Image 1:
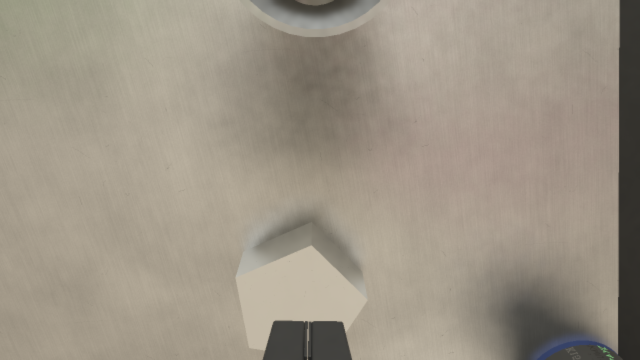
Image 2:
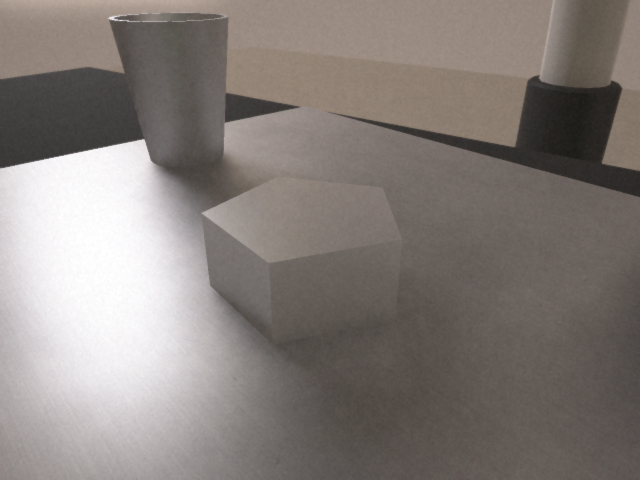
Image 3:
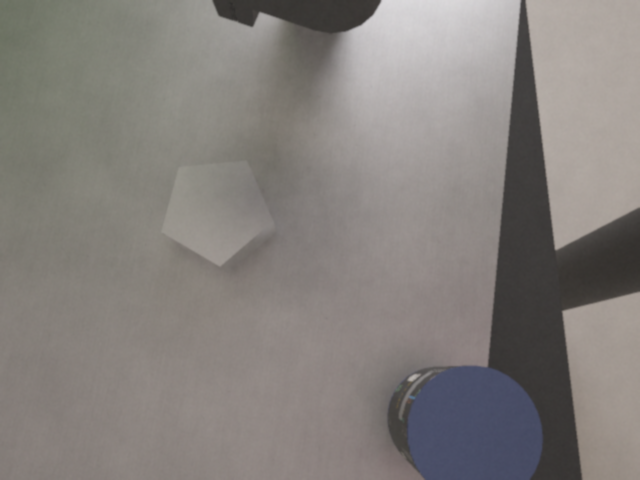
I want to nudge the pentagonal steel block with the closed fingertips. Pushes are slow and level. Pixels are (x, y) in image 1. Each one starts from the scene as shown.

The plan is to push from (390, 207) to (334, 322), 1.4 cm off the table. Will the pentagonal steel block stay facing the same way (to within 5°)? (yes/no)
no

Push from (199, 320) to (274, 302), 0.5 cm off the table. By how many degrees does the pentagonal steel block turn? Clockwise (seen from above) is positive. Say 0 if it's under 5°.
-15

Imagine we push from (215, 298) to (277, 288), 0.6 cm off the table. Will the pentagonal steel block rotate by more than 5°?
No.
